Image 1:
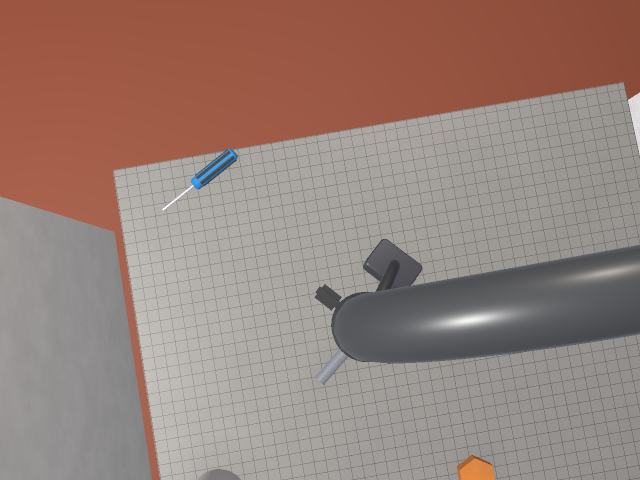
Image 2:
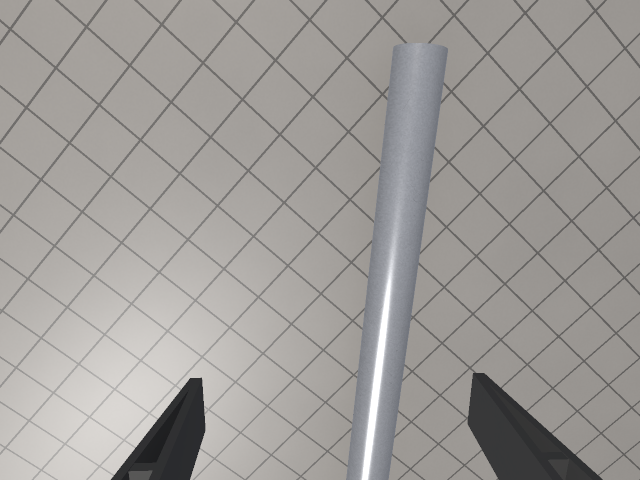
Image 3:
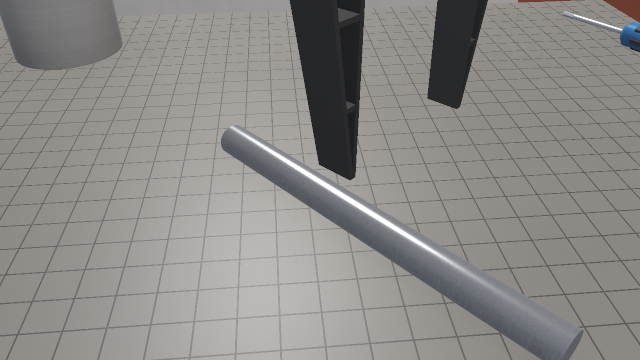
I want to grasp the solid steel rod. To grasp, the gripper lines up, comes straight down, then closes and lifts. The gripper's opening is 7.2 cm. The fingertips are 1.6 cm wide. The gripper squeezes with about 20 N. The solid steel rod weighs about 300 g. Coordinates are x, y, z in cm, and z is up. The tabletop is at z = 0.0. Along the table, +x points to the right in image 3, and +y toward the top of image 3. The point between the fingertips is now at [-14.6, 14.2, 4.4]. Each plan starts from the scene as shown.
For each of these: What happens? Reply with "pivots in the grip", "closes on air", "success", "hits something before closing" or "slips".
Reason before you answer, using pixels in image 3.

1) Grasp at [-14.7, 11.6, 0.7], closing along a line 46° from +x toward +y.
Open fingertips: [334, 286] and [440, 203]
Their height above the table: 0.7 cm
Way in: clear.
The fingers overlap it by 1.0 cm from their tips.
Width at the pads: 1.6 cm
Once gripped, the pads press on it head-on.
Weight: about 300 g
Center of mass: [362, 219], 1.7 cm horizontally from the middle of where it's gripped
The pads can hold that.
Answer: success

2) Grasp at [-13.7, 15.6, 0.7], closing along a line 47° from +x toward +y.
Open fingertips: [355, 219] and [443, 154]
Their height above the table: 0.7 cm
Way in: a finger hits the solid steel rod at [370, 211].
Answer: hits something before closing

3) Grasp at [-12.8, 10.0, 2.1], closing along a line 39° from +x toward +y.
Open fingertips: [382, 283] and [506, 203]
Their height above the table: 2.1 cm
Way in: clear.
Between the pads: nothing. They close 0.5 cm short of it.
Answer: closes on air

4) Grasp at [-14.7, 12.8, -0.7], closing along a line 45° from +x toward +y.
Open fingertips: [331, 288] and [433, 211]
Their height above the table: -0.7 cm
Way in: a finger hits the table at [339, 290].
Answer: hits something before closing
